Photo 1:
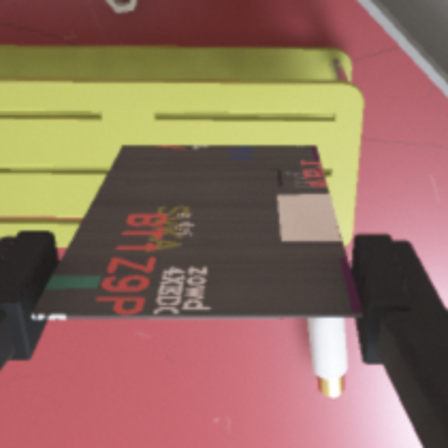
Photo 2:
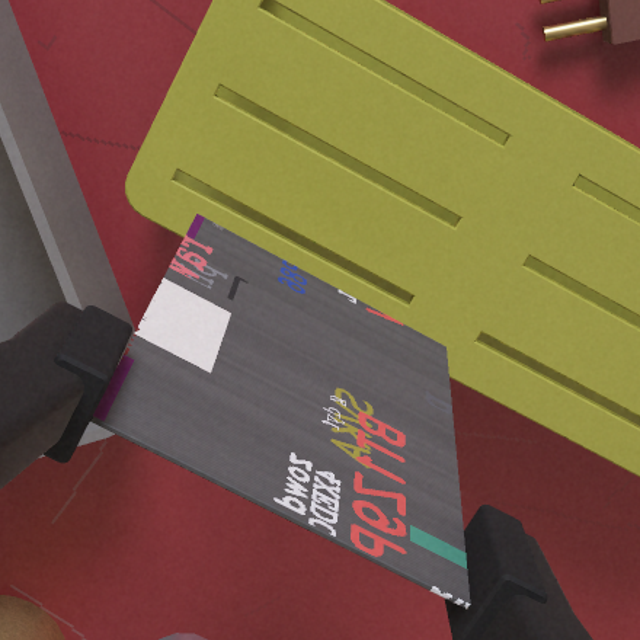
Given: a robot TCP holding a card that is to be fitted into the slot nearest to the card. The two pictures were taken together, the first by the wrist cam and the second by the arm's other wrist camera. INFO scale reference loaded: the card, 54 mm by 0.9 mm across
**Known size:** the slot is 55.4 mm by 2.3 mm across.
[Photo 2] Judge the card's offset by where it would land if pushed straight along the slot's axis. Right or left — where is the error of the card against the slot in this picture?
Right
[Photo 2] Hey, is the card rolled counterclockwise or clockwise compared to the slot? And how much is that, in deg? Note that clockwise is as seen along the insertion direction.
0°
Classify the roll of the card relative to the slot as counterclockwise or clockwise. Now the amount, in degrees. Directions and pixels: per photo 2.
0°
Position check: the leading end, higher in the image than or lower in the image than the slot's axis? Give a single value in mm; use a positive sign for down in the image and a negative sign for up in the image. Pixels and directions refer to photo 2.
3.0
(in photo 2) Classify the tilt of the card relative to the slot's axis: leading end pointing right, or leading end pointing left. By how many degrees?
4° right
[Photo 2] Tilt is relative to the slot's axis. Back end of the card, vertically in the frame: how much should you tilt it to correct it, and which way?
4°, up
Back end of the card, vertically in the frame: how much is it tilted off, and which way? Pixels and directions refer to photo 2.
4°, down
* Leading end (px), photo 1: [219, 146]
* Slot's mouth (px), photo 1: [244, 116]
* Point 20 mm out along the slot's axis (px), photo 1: [242, 143]
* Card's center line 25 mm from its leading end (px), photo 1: [215, 179]
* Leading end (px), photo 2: [322, 282]
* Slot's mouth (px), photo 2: [295, 239]
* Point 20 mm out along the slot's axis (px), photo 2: [294, 264]
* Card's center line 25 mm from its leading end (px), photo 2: [314, 332]
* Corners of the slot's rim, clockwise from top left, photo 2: [178, 170], [413, 296], [408, 305], [173, 180]
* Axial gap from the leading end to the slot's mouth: 22.2 mm
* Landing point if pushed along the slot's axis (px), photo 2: [321, 254]
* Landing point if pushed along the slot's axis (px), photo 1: [224, 116]
